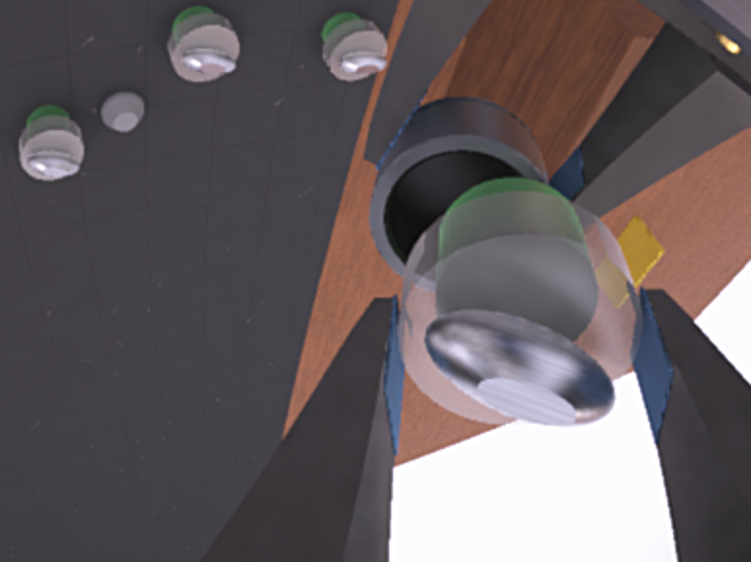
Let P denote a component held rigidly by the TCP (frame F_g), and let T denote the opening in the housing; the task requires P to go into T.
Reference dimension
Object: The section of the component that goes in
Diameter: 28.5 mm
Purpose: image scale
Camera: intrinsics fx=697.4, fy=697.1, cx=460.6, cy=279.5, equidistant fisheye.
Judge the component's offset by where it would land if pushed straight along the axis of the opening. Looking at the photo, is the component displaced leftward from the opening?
No

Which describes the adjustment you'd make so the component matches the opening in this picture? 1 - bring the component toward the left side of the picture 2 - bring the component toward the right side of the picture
1

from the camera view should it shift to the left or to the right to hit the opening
to the left

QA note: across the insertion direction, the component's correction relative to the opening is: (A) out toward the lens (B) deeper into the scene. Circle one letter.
A
